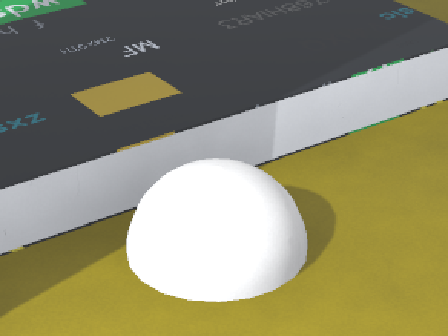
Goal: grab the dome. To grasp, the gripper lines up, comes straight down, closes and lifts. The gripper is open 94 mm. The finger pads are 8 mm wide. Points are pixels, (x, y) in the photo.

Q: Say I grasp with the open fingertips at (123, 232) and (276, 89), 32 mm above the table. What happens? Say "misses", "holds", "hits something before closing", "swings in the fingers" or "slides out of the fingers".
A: misses
